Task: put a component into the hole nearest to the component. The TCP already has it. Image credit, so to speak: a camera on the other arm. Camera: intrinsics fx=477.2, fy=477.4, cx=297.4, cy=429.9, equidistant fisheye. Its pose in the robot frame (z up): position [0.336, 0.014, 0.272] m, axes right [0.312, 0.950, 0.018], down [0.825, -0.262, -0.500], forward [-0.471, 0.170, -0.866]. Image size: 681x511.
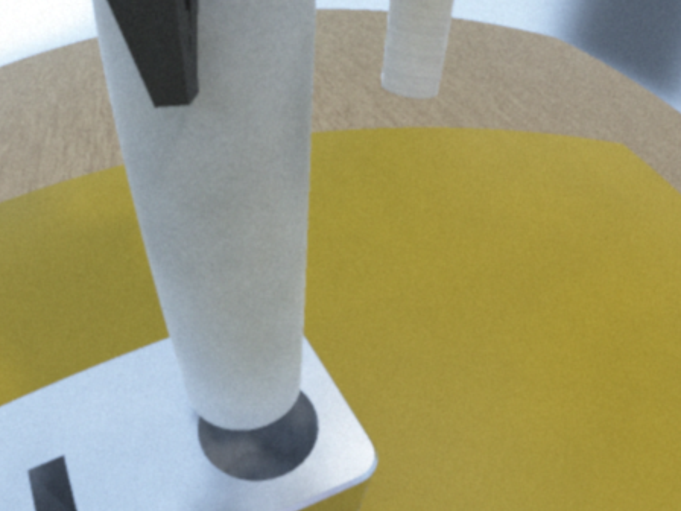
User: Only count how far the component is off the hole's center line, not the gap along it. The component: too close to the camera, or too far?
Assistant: Too far
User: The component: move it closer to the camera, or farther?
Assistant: Closer
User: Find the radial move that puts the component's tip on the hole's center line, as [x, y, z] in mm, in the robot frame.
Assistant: [10.9, 0.6, 0.0]
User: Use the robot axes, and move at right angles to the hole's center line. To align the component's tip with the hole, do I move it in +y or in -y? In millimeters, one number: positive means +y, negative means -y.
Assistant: 0.6
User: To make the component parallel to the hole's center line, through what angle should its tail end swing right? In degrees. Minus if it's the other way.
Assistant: 0
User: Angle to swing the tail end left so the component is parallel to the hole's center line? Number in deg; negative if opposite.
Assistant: 0
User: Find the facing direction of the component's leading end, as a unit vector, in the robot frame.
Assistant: [0.00, 0.00, -1.00]
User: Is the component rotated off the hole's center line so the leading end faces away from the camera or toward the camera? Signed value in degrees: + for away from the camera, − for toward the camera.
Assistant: 0
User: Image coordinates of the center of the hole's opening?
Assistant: (257, 425)
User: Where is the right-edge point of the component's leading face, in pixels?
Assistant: (300, 373)
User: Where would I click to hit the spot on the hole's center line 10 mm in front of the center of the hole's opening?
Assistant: (255, 404)
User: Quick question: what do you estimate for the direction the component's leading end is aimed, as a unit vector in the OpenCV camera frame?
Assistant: [-0.02, 0.50, 0.87]
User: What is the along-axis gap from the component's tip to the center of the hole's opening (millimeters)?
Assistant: 6.7 mm
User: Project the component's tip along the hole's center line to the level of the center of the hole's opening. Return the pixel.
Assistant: (245, 393)
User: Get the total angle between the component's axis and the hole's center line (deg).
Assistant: 0°
